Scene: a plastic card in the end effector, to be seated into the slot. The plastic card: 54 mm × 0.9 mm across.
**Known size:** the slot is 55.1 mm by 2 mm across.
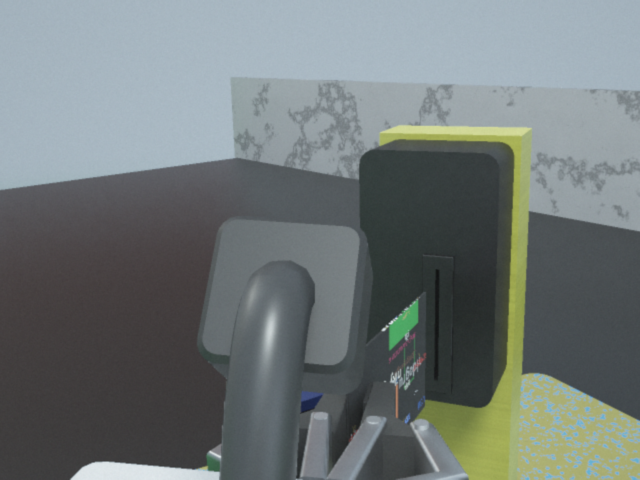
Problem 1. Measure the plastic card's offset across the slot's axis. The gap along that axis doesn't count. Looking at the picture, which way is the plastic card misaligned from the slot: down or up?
Down

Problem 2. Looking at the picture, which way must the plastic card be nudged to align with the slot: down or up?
Up

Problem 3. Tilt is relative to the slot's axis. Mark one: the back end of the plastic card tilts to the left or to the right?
left

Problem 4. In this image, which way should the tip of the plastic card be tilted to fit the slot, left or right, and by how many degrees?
Left, 2 degrees
